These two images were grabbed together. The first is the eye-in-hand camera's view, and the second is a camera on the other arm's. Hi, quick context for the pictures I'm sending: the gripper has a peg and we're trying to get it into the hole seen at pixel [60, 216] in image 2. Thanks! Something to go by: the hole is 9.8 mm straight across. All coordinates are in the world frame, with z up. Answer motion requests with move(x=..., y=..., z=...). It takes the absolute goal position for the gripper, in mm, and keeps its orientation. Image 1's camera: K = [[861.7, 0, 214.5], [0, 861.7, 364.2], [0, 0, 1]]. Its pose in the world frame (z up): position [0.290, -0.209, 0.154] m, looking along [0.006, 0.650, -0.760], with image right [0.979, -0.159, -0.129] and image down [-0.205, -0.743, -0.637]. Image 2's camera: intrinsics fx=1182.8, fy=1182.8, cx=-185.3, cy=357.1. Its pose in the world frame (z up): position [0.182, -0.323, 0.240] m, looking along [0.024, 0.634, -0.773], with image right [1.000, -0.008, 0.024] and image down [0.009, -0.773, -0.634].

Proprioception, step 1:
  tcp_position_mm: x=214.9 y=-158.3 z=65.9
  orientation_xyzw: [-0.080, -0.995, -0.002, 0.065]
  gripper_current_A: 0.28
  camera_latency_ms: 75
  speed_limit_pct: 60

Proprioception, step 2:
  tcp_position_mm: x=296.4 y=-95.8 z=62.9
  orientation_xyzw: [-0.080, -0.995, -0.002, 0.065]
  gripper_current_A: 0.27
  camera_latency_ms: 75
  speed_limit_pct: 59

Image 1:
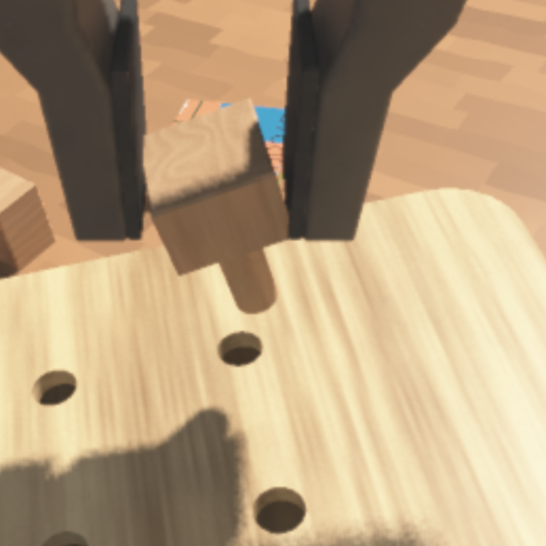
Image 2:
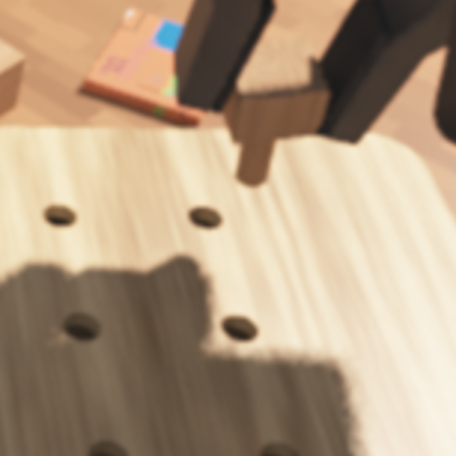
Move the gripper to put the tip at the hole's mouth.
move(x=252.0, y=-88.7, z=42.3)
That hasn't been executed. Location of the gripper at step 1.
x=214.9 y=-158.3 z=65.9
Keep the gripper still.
move(x=296.4, y=-95.8, z=62.9)
